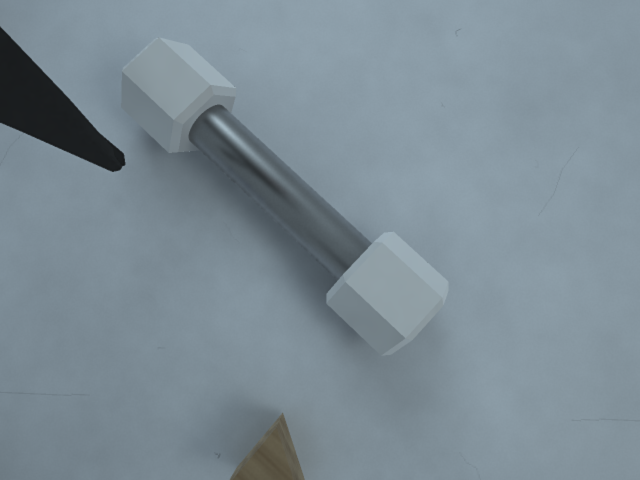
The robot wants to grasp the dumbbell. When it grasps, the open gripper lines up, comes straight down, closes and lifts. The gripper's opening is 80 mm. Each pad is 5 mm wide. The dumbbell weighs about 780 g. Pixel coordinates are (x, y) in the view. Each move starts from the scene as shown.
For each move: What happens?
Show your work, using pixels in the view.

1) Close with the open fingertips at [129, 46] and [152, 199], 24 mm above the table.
Way in: clear.
The fingers overlap it by 16 mm from their tips.
They meet a corner or a slope.
That's too steep for friction to hold.
Answer: It slips out as the fingers close.

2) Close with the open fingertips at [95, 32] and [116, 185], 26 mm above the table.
Way in: clear.
Between the pads: nothing. They close 6 mm to the side of it.
Answer: The fingers miss it, and close on air.
